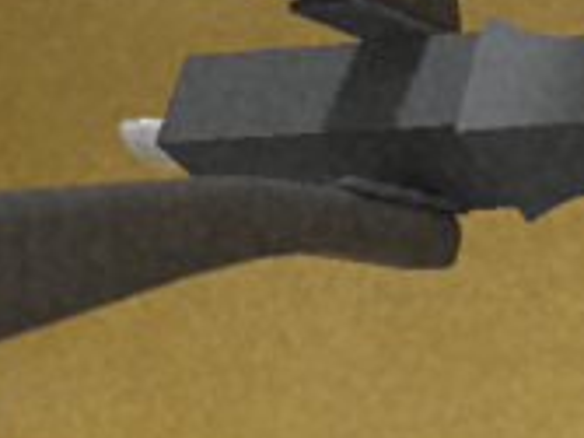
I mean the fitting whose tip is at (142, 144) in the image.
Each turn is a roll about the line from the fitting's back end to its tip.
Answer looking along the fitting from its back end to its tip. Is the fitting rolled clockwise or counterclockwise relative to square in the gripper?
Clockwise

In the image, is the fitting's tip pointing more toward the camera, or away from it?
Away
